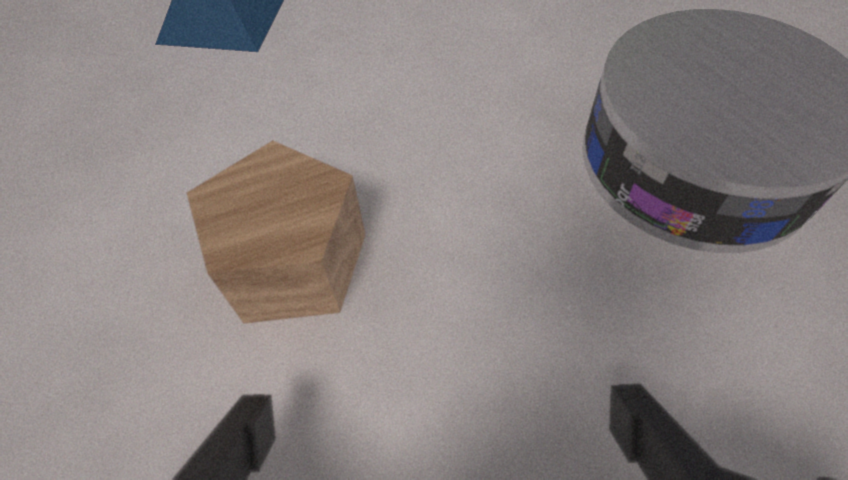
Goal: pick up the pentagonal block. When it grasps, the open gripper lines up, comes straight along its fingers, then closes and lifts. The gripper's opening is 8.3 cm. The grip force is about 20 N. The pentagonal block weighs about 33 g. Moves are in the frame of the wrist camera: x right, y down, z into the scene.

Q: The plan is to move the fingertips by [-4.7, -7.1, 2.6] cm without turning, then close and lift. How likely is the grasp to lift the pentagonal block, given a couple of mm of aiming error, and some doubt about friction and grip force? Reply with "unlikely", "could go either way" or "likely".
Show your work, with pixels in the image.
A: Open fingertips: [138, 149] and [418, 139]
Their height above the table: 4.3 cm
Way in: clear.
Between the pads: nothing. They close 0.9 cm to the side of it.
Answer: unlikely
